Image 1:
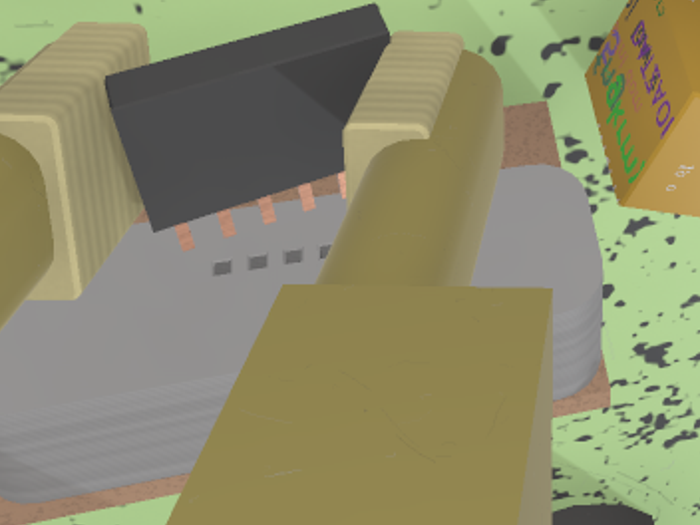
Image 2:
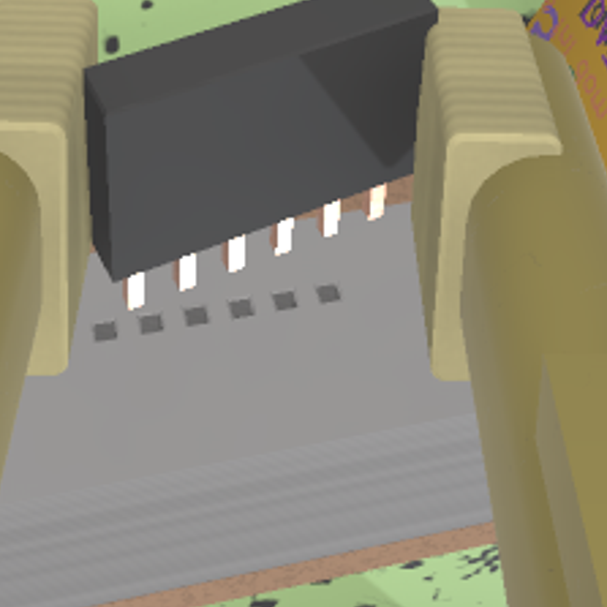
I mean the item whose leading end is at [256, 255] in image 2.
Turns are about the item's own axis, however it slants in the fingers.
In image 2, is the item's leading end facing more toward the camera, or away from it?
Away
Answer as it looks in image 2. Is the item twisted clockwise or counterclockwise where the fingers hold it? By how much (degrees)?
Counterclockwise, 27 deg
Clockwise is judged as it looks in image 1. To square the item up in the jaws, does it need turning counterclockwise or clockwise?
Clockwise
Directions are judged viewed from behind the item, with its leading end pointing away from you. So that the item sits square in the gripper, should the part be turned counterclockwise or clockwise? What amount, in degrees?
Clockwise, 27 deg
